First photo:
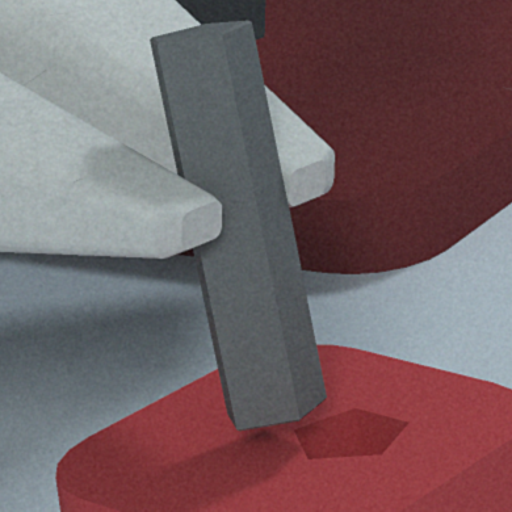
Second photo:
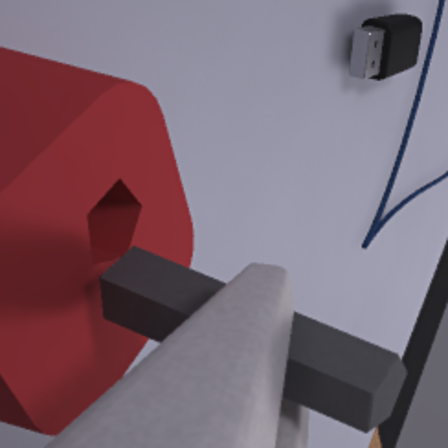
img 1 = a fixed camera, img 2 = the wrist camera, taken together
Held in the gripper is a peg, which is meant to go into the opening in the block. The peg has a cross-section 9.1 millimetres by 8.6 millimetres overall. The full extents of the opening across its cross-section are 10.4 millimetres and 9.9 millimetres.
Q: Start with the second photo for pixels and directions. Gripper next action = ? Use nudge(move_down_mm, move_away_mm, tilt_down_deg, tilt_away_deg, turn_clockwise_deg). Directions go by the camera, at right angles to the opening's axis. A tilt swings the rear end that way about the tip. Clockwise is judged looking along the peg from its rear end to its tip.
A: nudge(-6.3, -0.8, -6, 7, 0)
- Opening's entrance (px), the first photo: (349, 434)
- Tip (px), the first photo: (275, 413)
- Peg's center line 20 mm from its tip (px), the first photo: (230, 195)
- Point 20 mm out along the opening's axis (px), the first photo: (327, 224)
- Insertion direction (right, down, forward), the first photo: [0.06, 0.96, 0.28]
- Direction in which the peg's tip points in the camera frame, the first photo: [0.17, 0.97, 0.15]
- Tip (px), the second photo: (125, 283)
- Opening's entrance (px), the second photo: (114, 224)
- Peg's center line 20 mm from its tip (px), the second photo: (271, 345)
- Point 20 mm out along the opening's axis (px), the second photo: (276, 268)
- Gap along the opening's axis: 3 mm
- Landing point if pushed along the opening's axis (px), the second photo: (102, 276)
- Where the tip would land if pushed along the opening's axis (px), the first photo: (278, 442)
